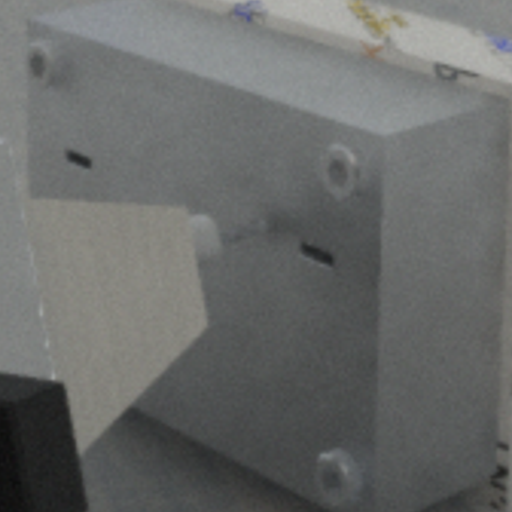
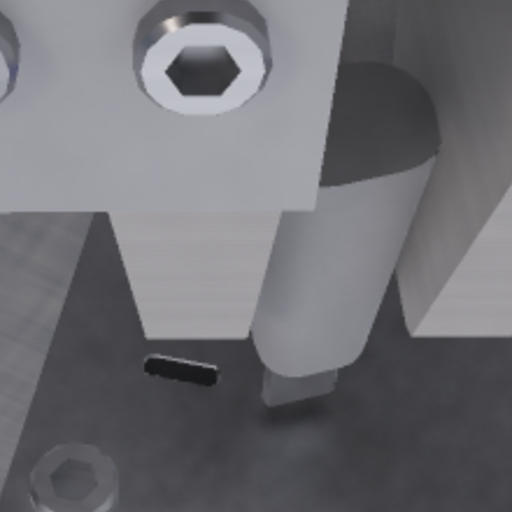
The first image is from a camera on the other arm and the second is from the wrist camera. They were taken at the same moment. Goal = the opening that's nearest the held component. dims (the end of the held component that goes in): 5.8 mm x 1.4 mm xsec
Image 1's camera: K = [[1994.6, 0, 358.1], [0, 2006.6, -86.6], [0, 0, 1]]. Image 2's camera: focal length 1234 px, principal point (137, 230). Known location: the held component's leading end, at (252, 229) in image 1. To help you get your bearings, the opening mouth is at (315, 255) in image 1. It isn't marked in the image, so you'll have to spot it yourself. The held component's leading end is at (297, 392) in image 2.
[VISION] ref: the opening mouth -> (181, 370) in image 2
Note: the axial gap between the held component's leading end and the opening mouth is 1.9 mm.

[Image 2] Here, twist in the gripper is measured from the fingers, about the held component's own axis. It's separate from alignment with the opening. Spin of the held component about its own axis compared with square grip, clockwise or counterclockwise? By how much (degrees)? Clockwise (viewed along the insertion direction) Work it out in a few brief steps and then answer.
Across its leading end, its midline runs from (262, 400) to (332, 383)
Square in the fingers, that would run from (261, 392) to (334, 391)
So it's rolled about 14° counterclockwise
=> Counterclockwise, 14°
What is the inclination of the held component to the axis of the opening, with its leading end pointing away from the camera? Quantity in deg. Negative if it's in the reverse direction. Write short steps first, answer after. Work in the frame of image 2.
Leading end at (297, 392)
30 mm back along its center line: (340, 150)
If it were straight, that would be at (344, 128)
The difference has a component of 21.1 px closer to the camera
At about 12.32 px/mm, that's 21.1 / 12.32 = 1.7 mm
Its back end leans asin(1.7 / 30) = 3° that way, so its leading end points farther from the camera
=> 3
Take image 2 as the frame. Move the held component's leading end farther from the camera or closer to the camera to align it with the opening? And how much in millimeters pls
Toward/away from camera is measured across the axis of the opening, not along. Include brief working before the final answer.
Image 2: leading end at (297, 392), opening at (181, 370)
Image 1: leading end at (252, 229), opening at (315, 255)
Let g be the gap along the axis, d the offset away from image 2's camera, and s the offset to the right in image 2
s ≈ 9.4 mm
In image 2 it looks -1.4 mm out along the axis: 0.53 g + 0.84 d - 0.07 s = -1.4
In image 1 it looks 6.6 mm out along the axis: 0.76 g + 0.26 d + 0.6 s = 6.6
Solving: g = 2.0 mm, d = -2.1 mm
=> Farther, 2.1 mm
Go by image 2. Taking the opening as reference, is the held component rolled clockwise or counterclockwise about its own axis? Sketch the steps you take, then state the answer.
Across its leading end, its midline runs from (262, 400) to (332, 383)
Matched to the opening, that would run from (261, 385) to (334, 399)
So it's rolled about 27° counterclockwise
=> Counterclockwise
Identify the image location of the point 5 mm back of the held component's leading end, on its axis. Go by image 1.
(222, 236)
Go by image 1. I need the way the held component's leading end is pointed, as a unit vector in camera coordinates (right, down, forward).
[0.70, -0.07, 0.71]
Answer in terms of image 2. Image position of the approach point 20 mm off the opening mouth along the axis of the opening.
(186, 214)
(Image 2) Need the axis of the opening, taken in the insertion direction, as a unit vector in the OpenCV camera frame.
[0.01, 0.63, 0.78]
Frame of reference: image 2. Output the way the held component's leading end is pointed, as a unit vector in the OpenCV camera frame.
[0.02, 0.58, 0.81]
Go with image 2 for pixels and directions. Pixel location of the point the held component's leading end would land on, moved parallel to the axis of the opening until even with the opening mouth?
(295, 404)
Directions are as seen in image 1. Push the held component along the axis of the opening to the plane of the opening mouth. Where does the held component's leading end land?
(263, 225)
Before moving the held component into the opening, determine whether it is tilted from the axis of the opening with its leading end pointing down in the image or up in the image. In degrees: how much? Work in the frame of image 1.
Down, 3°
